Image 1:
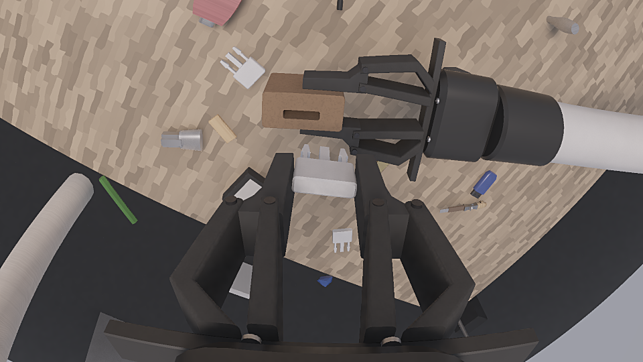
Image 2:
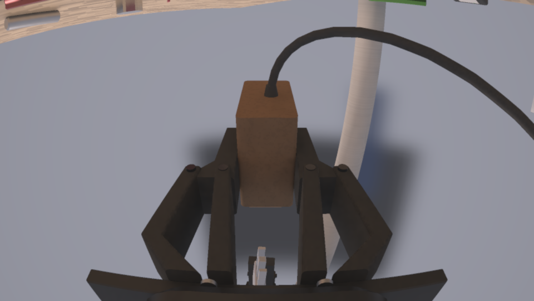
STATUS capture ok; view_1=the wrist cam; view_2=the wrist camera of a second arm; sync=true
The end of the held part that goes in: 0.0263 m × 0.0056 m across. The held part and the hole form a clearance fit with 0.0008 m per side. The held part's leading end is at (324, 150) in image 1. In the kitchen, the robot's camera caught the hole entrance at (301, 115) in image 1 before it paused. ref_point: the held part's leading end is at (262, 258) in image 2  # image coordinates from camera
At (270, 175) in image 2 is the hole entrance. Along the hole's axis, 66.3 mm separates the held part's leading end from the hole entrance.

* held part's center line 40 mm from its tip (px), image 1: (324, 183)
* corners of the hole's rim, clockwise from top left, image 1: (283, 109), (320, 111), (319, 120), (282, 118)
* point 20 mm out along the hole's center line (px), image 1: (300, 125)
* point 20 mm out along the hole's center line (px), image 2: (270, 199)
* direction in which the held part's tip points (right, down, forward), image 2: [0.10, -0.85, -0.52]
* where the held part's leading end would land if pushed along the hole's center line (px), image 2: (261, 189)
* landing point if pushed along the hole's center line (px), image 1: (321, 109)

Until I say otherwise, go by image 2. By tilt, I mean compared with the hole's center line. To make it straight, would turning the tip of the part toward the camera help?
No

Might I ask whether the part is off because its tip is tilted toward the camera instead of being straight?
Yes

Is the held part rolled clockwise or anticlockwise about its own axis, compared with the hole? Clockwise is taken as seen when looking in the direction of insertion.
clockwise

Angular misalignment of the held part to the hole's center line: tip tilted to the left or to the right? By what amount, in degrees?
right, 6°

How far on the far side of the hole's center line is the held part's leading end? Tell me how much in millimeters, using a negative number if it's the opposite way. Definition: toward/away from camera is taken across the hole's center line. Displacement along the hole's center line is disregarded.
-15

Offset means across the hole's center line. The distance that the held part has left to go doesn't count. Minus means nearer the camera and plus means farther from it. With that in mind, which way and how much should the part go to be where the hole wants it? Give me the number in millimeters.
+15 mm

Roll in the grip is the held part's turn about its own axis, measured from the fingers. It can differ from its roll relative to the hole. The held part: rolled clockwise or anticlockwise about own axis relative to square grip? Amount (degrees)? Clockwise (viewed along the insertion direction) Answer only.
clockwise, 6°
